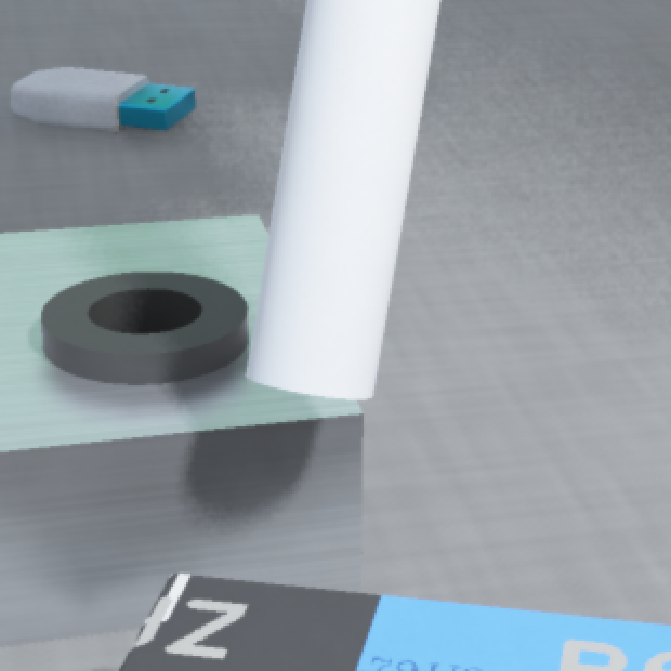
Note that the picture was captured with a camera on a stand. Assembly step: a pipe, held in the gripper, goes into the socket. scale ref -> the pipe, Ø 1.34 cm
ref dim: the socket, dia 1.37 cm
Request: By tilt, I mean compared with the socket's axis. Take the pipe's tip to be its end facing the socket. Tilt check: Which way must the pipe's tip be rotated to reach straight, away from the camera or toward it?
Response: The tip must be rotated 18° away from the camera.
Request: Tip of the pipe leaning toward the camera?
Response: Yes
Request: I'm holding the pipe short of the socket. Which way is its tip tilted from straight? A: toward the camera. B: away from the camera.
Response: A
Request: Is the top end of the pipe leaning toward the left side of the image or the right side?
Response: Right side
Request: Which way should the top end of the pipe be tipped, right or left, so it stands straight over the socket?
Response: It should be tipped left.
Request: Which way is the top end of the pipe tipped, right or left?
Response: It's tipped right.
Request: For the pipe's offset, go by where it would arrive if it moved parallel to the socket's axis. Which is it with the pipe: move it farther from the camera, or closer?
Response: Move it farther from the camera, 33 mm.
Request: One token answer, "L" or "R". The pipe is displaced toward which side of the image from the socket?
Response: R
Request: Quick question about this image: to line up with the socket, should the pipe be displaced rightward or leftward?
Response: It should be displaced leftward.
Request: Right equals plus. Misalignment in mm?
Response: 18 mm
